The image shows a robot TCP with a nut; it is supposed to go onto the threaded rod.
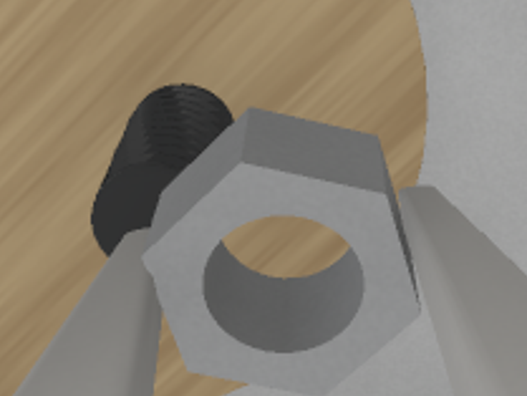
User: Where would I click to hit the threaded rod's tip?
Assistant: [154, 224]
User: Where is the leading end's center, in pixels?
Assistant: [287, 217]
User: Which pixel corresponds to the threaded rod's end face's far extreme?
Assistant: [146, 275]
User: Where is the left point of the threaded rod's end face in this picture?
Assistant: [94, 214]
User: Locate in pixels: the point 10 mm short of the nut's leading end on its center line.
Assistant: [284, 266]
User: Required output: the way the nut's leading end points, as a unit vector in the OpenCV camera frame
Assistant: [-0.03, -0.34, 0.94]
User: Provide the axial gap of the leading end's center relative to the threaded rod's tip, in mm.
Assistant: 3.4 mm
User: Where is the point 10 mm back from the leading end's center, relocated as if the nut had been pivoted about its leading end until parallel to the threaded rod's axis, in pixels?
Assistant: [284, 265]
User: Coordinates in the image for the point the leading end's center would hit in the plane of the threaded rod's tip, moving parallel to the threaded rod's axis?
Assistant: [288, 202]
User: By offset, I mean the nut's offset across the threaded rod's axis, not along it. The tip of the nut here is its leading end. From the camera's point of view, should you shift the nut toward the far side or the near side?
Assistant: The far side
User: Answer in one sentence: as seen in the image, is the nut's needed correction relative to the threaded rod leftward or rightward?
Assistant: Its needed correction is leftward.
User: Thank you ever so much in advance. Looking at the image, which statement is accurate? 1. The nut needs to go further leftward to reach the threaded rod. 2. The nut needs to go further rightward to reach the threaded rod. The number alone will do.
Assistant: 1
